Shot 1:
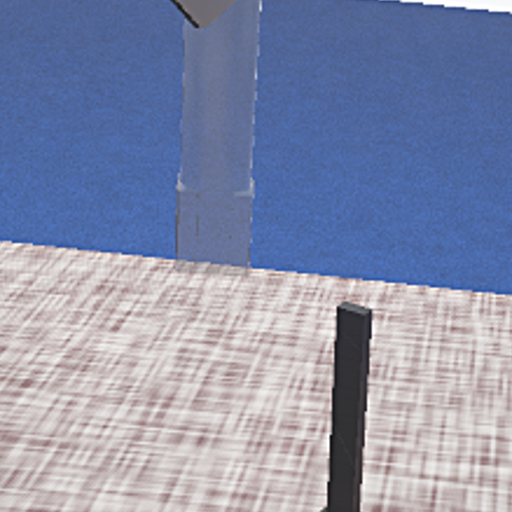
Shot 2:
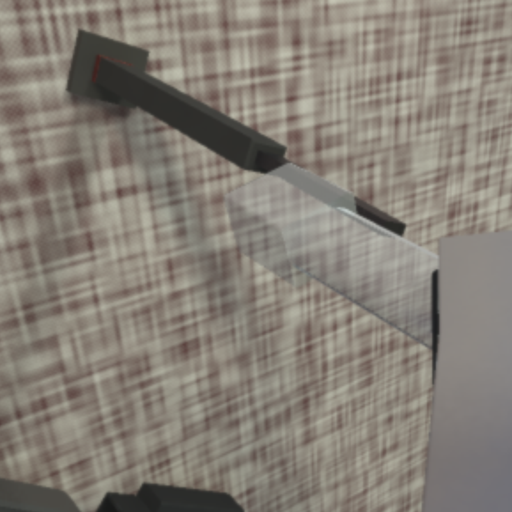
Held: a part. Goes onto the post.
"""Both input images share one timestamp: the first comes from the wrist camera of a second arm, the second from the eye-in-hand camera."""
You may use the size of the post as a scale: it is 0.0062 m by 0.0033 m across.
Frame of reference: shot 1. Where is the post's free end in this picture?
(354, 307)
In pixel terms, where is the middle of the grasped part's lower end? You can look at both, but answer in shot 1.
(212, 264)
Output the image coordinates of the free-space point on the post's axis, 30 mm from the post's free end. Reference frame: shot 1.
(363, 155)
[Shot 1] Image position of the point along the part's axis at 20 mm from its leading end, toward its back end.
(216, 167)
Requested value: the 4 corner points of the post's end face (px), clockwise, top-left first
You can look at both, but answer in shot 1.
(336, 306), (345, 301), (373, 309), (364, 314)
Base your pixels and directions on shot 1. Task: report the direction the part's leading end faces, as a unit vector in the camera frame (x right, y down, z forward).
[-0.13, 0.88, 0.46]
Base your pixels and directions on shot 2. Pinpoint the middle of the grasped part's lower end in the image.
(264, 206)
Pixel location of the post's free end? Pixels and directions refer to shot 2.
(394, 230)
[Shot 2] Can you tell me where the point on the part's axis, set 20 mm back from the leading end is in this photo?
(336, 246)
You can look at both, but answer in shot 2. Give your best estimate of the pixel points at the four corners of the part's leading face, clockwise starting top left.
(221, 194), (291, 160), (303, 217), (238, 253)
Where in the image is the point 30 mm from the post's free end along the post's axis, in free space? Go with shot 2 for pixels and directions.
(499, 289)
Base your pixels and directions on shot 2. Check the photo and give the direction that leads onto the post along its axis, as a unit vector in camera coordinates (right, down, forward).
[-0.66, -0.45, 0.60]
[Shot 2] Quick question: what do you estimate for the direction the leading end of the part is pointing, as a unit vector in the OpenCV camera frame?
[-0.68, -0.42, 0.59]
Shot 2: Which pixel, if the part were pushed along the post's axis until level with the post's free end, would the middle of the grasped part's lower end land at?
(263, 206)
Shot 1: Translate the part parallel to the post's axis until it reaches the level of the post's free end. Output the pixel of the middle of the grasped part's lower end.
(212, 266)
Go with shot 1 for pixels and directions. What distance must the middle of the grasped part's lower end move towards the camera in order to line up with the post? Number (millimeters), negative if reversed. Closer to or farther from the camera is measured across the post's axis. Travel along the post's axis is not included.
18
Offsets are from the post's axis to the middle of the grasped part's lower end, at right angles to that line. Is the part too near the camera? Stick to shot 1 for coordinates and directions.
No
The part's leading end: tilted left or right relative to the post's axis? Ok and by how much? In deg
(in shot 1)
2° left
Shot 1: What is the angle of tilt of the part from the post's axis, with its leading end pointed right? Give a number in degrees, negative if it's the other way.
-2
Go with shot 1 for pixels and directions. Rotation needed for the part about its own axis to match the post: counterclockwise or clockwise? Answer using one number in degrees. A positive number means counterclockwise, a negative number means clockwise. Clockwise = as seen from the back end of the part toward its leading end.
-34
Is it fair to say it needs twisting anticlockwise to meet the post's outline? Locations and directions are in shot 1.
No
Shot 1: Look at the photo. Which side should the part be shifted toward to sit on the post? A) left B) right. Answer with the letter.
B
